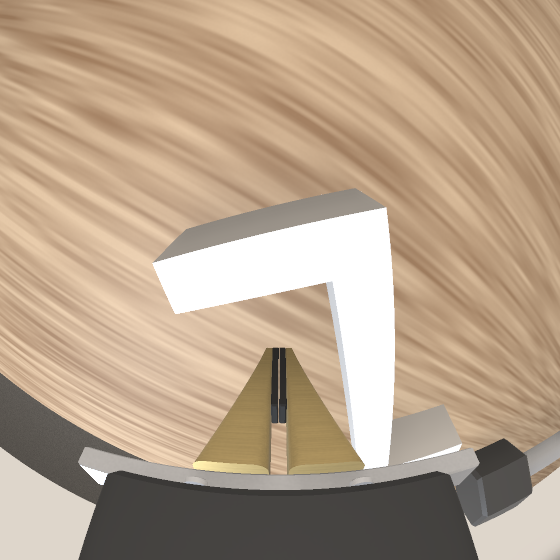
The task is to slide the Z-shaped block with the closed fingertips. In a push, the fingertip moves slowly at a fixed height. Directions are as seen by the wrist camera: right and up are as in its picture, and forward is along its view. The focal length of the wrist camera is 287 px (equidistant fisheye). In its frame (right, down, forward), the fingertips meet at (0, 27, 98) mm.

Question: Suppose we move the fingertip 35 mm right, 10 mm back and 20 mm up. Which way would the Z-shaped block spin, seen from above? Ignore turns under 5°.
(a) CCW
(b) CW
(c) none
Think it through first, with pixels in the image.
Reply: The push goes from (279, 356) to (387, 301).
In the image, it goes mostly right.
The center of mass is at (364, 382). Projected to the push's height, it's at (362, 376).
The push's line passes above the center of mass.
Pushing right, above the center of mass, turns it clockwise.
Answer: b
